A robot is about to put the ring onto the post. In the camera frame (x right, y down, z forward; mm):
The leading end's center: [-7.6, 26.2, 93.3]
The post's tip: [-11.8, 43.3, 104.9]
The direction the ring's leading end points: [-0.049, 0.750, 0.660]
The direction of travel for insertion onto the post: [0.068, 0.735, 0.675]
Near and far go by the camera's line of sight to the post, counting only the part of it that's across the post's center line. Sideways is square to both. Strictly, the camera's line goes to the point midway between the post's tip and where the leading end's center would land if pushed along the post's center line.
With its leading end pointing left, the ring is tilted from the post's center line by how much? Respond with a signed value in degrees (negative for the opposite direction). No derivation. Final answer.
7

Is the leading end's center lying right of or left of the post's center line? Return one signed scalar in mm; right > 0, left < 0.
6.3

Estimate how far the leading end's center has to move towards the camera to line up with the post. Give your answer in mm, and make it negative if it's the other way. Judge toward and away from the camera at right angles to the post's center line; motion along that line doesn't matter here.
1.2
